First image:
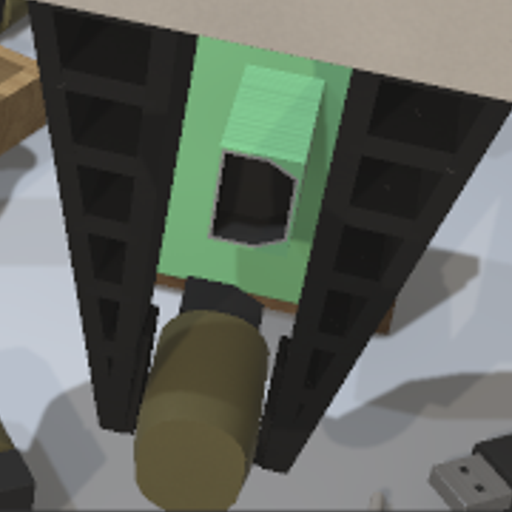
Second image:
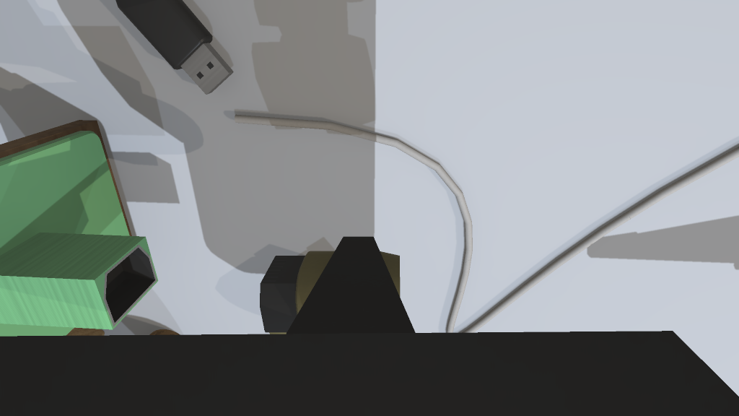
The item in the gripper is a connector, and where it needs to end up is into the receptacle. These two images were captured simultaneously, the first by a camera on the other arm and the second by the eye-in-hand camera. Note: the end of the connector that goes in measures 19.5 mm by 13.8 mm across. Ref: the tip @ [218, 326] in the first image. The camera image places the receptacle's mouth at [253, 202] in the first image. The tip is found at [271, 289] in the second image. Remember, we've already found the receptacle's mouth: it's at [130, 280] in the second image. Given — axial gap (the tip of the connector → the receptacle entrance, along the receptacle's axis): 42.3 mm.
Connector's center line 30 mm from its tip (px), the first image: [195, 441]
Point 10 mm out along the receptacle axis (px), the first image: [245, 230]
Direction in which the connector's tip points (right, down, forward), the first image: [0.19, -0.50, 0.85]
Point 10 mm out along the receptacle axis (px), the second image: [163, 282]
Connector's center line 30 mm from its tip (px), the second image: [376, 289]
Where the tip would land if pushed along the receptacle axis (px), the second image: [128, 282]
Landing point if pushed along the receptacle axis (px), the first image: [254, 198]
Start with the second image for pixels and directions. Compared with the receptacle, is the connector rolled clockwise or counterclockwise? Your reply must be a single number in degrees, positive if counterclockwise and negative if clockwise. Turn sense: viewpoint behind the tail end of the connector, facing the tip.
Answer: -1
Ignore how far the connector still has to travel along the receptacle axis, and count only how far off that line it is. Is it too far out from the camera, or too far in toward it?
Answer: Too far in toward the camera, 0.7 mm.
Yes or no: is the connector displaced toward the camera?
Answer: Yes
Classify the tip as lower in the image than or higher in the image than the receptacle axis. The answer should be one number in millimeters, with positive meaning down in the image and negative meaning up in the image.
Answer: 0.6
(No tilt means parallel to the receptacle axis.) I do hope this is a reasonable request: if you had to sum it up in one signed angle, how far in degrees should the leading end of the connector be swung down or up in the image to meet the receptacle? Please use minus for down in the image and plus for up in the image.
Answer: +2°
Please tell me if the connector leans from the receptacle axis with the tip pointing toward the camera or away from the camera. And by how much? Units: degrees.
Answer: Away, 1°
